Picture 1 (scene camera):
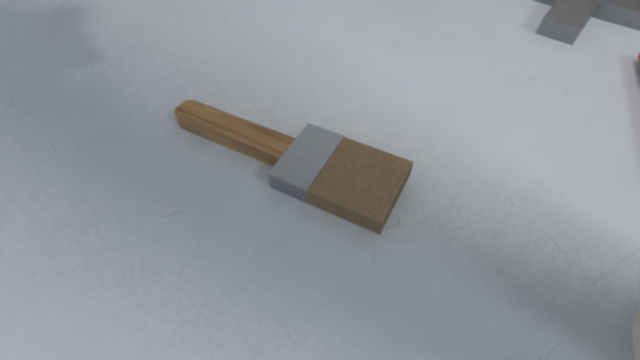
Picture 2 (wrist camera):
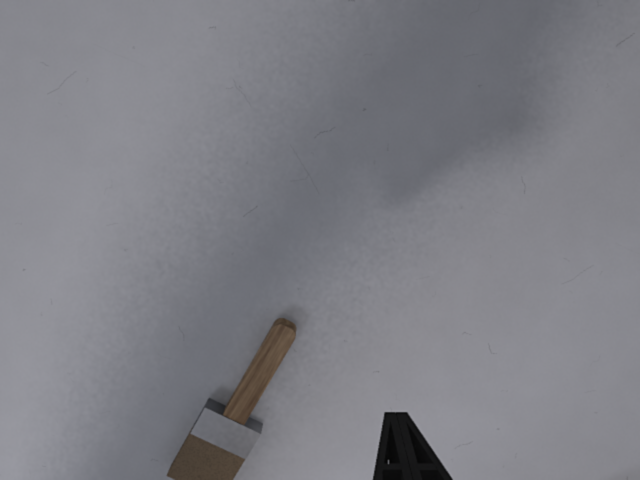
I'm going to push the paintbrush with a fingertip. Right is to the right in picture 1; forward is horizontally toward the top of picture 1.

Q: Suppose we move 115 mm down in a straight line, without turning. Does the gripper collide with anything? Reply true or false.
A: false
